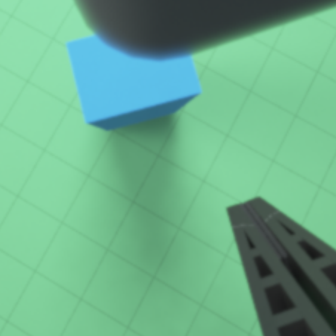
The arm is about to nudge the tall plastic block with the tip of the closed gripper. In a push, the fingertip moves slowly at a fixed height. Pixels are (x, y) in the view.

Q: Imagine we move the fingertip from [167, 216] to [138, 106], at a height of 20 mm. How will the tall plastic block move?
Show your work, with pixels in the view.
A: In the view, it goes mostly up.
The center of mass is at [134, 86]. Projected to the push's height, it's at [134, 93].
The push's line passes through the center of mass.
Pushing up, through the center of mass, slides it with almost no turn.
Answer: It slides along with almost no turn.
